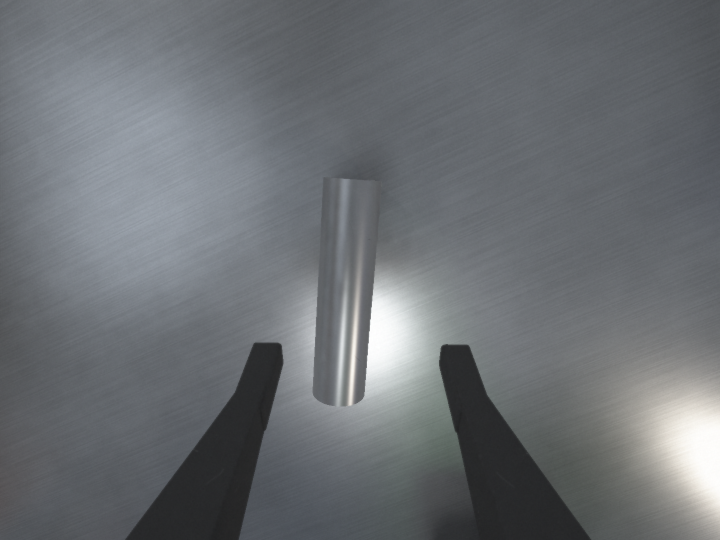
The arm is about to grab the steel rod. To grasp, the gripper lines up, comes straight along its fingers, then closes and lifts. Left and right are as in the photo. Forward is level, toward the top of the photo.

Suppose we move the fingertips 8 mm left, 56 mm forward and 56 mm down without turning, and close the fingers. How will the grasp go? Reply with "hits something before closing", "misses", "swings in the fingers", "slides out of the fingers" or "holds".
slides out of the fingers

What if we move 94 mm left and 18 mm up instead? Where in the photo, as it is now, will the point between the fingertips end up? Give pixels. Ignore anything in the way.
(43, 379)

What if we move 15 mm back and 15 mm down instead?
(361, 374)

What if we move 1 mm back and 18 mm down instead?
(361, 337)

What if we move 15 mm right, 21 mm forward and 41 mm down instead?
(396, 266)
